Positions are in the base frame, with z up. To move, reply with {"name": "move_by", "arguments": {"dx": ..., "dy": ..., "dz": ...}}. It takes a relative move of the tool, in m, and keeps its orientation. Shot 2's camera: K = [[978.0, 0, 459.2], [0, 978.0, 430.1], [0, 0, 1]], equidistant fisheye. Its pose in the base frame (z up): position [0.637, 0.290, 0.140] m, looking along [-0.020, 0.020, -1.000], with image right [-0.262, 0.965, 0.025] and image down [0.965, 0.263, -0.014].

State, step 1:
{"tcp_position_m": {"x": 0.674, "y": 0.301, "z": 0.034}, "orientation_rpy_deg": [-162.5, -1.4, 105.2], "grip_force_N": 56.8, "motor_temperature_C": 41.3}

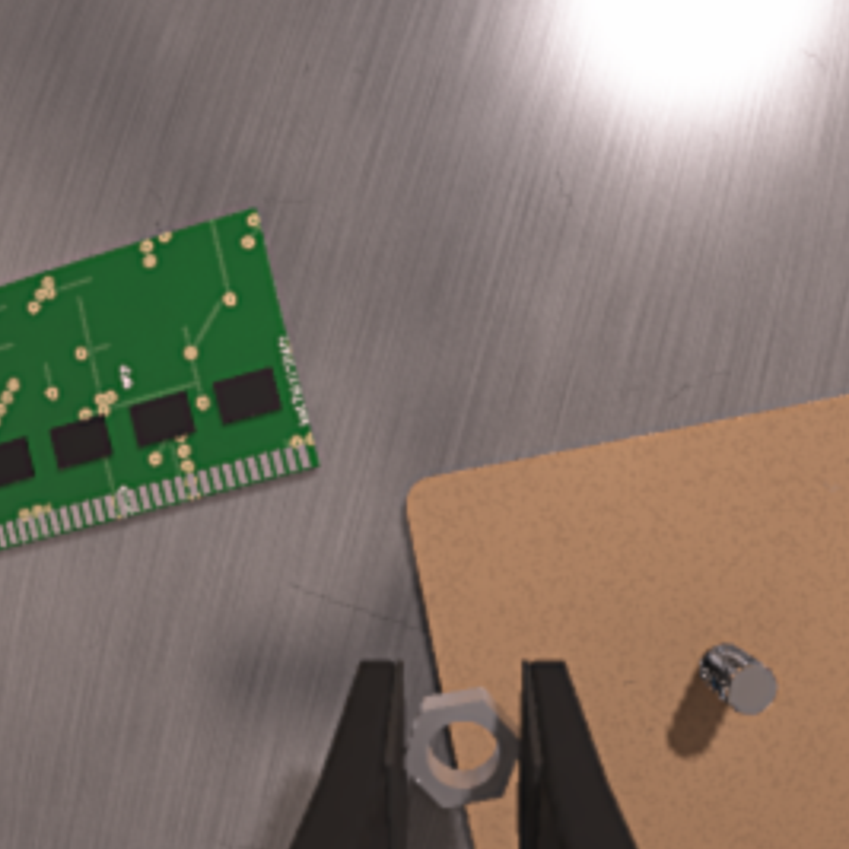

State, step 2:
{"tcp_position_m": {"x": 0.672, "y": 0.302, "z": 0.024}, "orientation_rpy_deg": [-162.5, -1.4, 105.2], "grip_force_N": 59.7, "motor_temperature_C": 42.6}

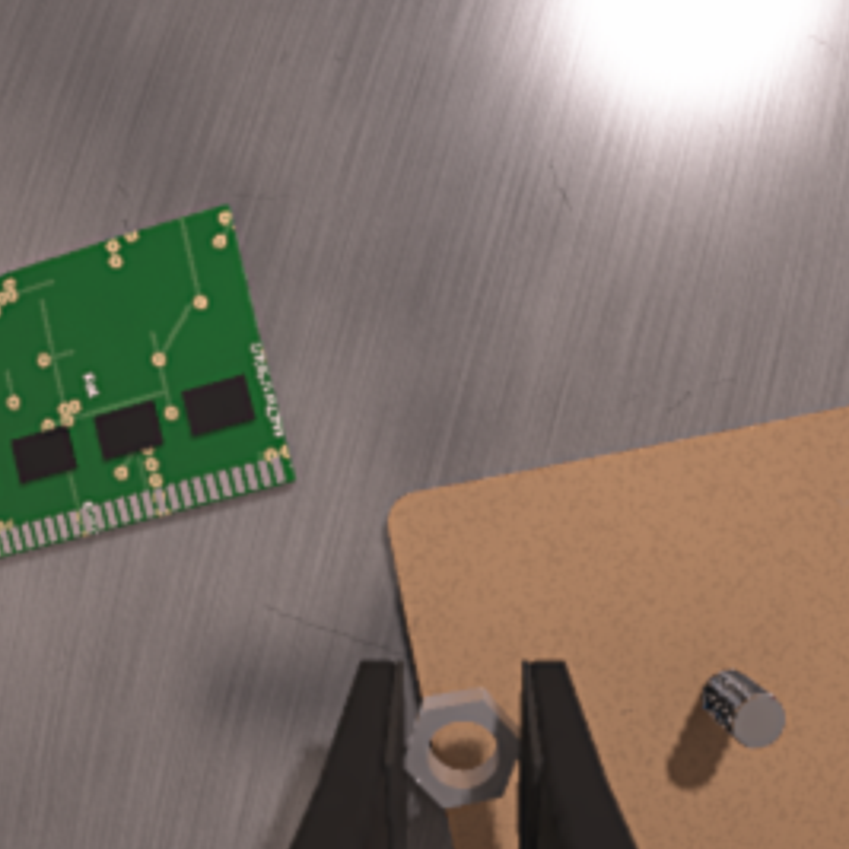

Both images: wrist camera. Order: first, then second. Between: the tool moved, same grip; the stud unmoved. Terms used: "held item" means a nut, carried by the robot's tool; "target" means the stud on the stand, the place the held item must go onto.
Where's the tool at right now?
{"x": 0.672, "y": 0.302, "z": 0.024}
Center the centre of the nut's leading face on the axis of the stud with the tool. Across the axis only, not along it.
{"name": "move_by", "arguments": {"dx": -0.011, "dy": 0.038, "dz": 0.000}}
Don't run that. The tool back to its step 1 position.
{"name": "move_by", "arguments": {"dx": 0.002, "dy": -0.001, "dz": 0.010}}
